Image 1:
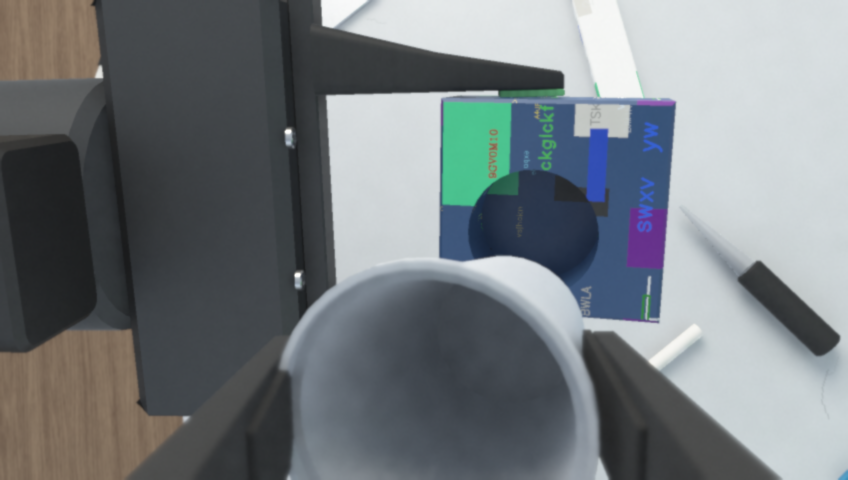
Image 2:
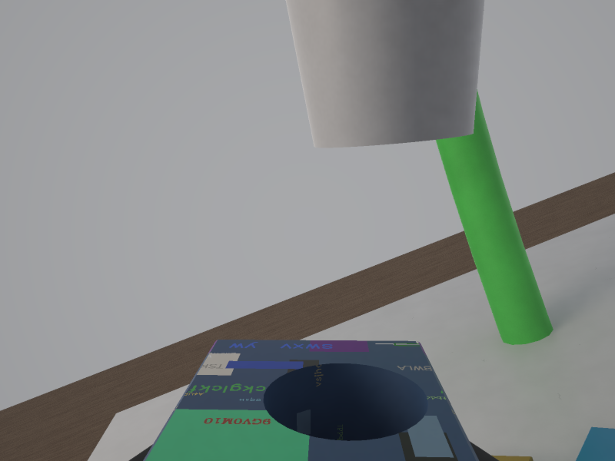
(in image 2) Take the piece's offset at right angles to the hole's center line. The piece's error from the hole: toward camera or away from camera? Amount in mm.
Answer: Away from camera, 1 mm.
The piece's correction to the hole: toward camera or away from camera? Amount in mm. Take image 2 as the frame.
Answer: Toward camera, 1 mm.
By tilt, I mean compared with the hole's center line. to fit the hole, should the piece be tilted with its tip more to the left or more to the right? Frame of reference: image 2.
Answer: left
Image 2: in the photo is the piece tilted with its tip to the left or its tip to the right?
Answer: right
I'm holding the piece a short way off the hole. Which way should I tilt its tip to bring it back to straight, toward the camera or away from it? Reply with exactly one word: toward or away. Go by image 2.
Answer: toward
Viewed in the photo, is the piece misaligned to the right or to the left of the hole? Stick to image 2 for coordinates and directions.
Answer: Right
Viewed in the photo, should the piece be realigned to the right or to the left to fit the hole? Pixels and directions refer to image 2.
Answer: Left
